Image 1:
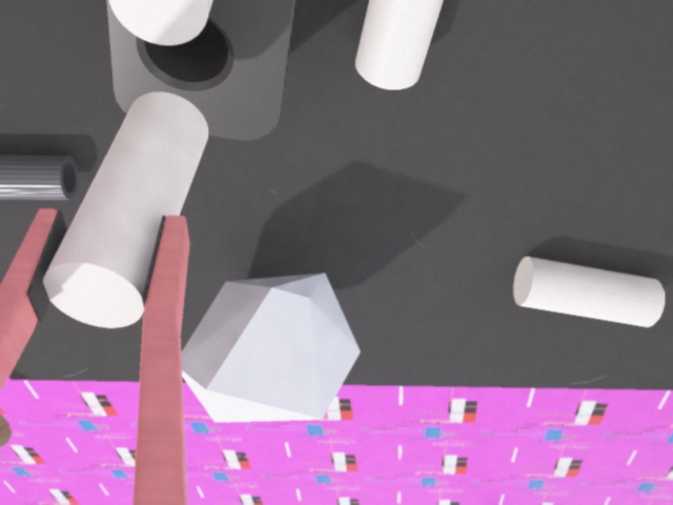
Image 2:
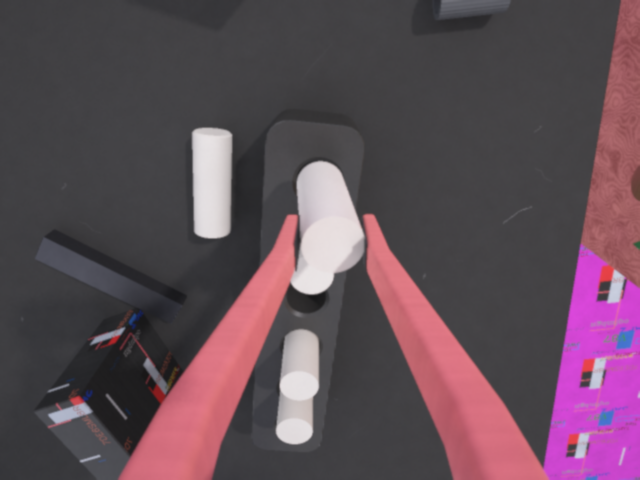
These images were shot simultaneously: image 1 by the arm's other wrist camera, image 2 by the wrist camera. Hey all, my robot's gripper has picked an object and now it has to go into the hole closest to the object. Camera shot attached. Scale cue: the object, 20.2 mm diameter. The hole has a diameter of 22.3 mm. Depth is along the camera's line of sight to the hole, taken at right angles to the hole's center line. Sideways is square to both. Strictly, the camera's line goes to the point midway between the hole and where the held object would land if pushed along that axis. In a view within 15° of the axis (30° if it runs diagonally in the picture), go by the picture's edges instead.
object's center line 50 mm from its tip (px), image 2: (331, 235)
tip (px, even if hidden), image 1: (169, 123)
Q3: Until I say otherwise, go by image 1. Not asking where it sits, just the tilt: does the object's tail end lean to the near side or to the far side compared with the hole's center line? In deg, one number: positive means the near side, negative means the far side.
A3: 1
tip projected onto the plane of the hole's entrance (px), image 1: (185, 72)
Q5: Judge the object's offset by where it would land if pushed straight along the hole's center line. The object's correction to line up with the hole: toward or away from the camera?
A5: Toward
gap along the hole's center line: 21.4 mm
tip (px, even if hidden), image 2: (320, 183)
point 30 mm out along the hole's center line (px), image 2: (318, 204)
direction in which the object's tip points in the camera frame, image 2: [-0.07, -0.46, 0.88]
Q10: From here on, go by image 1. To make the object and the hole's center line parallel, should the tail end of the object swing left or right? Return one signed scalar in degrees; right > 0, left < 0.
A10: 4
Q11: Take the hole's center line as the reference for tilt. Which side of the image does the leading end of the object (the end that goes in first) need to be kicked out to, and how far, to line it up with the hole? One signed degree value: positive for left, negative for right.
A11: 4°
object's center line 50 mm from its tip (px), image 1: (104, 271)
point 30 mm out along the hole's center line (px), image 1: (162, 125)
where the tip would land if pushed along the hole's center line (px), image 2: (319, 169)
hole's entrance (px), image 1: (185, 51)
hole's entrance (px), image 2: (318, 183)
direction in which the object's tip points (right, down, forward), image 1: [0.12, -0.73, 0.68]
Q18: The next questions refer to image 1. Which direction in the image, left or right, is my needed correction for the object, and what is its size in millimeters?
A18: Left, 1.6 mm
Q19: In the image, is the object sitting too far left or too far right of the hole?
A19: Right
